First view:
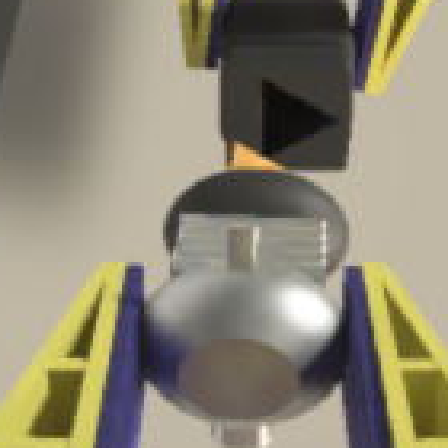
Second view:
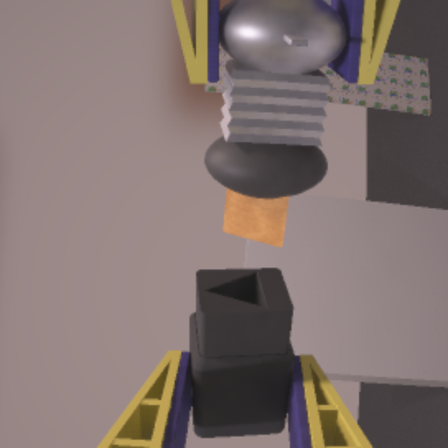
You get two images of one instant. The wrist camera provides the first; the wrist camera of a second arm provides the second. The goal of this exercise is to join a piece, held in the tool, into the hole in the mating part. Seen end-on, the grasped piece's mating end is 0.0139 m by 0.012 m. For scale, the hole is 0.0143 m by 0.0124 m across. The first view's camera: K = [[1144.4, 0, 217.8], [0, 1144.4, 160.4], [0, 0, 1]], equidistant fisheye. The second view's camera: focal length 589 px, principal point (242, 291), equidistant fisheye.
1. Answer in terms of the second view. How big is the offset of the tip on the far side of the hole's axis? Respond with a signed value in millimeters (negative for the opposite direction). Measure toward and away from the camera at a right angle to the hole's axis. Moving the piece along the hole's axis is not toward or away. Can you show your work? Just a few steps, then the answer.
The second view: tip at (258, 232), hole at (243, 289)
The first view: tip at (262, 183), hole at (287, 120)
Let g be the gap along the axis, d the offset away from the second view's camera, and s the offset to the right in the second view
s ≈ 2.7 mm
In the second view it looks 12.7 mm out along the axis: 0.84 g + 0.54 d - 0.01 s = 12.7
In the first view it looks 9.7 mm out along the axis: 0.38 g + 0.91 d - 0.18 s = 9.7
Solving: g = 10.9 mm, d = 6.7 mm
Answer: 6.7
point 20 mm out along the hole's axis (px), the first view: (287, 173)
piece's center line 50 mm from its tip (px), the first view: (239, 370)
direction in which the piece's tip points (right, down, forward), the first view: [0.09, -0.41, 0.91]
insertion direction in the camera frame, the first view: [0.05, -0.42, 0.91]
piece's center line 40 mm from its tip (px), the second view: (278, 53)
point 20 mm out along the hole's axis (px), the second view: (247, 207)
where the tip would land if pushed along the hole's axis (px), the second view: (255, 274)
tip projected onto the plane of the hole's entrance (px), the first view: (263, 154)
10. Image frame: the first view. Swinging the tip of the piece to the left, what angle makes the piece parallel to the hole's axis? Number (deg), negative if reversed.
2
